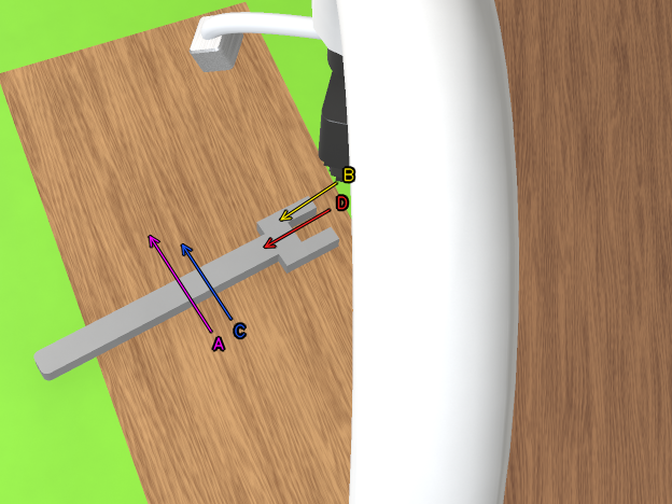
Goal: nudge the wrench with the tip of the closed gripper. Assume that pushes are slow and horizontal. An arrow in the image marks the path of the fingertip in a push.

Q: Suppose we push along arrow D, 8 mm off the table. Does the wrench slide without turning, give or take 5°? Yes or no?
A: Yes
